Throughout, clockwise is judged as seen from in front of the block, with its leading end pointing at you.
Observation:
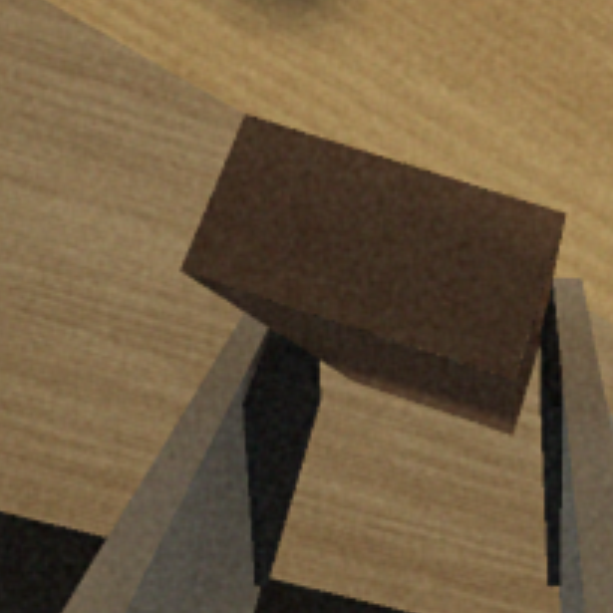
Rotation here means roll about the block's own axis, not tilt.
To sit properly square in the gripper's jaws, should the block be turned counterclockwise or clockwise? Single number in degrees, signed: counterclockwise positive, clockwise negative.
-18
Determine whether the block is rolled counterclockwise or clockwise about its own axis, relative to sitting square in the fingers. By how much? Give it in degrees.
Counterclockwise, 18 degrees
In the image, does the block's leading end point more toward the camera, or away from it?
Away
